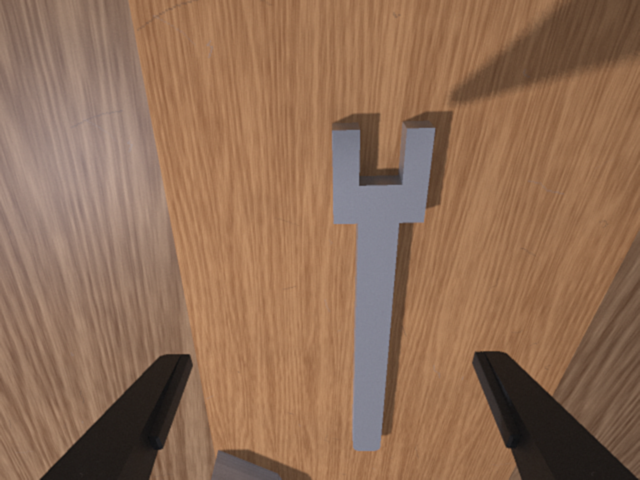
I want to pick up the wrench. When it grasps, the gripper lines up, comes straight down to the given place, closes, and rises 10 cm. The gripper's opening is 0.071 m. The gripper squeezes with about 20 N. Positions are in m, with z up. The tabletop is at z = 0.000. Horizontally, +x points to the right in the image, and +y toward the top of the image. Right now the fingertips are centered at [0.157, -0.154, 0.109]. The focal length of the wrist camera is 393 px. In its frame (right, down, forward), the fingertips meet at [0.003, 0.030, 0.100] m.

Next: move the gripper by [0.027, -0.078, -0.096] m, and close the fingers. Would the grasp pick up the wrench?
No.

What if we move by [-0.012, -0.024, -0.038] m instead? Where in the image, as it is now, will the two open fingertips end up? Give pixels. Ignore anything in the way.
[200, 323] and [393, 321]

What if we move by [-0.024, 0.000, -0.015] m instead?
[123, 316] and [369, 313]

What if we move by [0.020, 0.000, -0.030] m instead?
[280, 287] and [505, 284]
